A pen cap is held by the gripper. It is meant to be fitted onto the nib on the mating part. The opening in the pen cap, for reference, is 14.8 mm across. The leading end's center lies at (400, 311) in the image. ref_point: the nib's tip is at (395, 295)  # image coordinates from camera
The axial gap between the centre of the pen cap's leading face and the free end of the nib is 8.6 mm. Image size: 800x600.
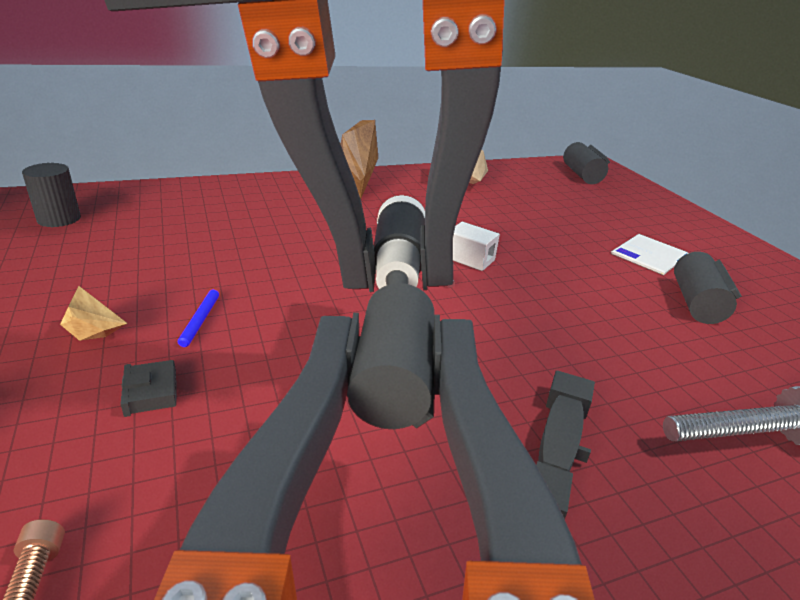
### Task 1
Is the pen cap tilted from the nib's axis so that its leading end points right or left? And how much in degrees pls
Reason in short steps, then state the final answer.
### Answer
Leading end at (400, 311)
30 mm back along its center line: (390, 385)
If it were straight, that would be at (396, 385)
The difference has a component of 5.5 px left
At about 4.5 px/mm, that's 5.5 / 4.5 = 1.2 mm
Its tail end leans asin(1.2 / 30) = 2° that way, so its leading end points right
Final answer: Right, 2°
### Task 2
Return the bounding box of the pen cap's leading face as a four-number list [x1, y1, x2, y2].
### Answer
[367, 282, 434, 339]
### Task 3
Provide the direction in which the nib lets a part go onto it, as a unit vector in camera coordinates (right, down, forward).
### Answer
[0.04, -0.53, 0.85]
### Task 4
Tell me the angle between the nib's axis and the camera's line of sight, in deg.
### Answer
31°
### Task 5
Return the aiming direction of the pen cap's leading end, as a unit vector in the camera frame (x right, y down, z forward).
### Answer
[0.08, -0.52, 0.85]
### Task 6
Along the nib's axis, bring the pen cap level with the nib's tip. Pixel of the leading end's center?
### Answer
(401, 295)
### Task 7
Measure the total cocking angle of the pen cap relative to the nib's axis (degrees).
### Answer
2°
